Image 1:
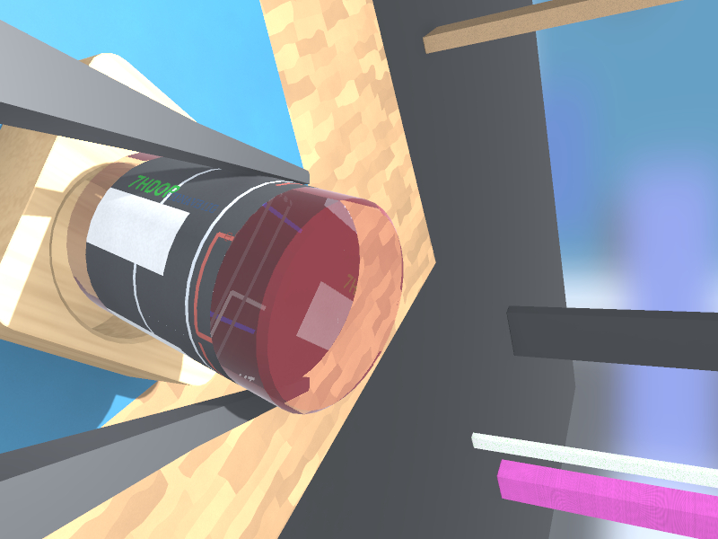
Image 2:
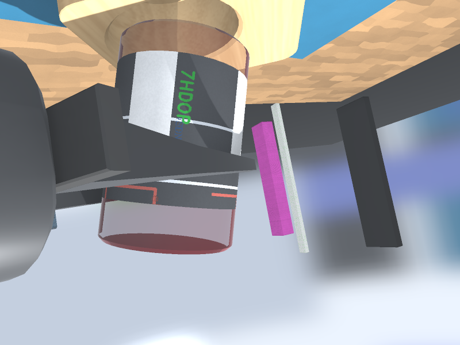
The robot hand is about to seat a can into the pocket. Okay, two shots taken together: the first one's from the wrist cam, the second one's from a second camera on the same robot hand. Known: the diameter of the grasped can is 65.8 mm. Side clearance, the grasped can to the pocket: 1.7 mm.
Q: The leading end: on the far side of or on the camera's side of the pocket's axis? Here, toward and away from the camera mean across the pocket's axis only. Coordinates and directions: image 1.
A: Camera's side

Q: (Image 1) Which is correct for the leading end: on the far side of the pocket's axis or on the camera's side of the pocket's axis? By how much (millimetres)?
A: Camera's side, 1.8 mm

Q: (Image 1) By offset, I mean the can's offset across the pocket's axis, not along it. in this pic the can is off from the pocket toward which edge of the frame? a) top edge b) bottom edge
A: a

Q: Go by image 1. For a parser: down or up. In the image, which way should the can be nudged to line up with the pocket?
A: down

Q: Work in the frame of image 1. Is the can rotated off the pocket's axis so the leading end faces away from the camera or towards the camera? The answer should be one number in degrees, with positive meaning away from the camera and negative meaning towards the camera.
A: 7

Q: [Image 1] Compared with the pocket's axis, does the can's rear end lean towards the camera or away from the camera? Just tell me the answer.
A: Towards

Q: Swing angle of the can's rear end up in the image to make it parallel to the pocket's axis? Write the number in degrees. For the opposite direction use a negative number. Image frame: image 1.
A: 14

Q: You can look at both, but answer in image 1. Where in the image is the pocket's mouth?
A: (137, 253)

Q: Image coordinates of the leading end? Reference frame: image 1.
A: (148, 235)

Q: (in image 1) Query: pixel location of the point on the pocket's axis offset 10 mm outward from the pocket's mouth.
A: (154, 253)

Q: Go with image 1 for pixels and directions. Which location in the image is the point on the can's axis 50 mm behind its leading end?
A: (232, 267)

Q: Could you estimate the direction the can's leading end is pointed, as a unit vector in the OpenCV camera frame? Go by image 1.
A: [-0.79, -0.26, 0.56]

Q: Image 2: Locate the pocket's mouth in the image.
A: (176, 38)

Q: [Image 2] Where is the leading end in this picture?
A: (186, 48)

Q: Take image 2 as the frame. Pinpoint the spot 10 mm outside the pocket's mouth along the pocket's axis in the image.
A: (179, 55)

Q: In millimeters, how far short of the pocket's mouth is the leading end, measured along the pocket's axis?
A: 9.5 mm

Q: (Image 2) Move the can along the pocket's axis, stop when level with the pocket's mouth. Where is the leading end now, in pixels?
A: (183, 31)

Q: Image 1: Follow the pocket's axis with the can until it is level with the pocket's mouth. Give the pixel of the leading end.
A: (132, 235)

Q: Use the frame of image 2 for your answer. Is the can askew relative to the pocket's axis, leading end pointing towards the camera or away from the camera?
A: Towards
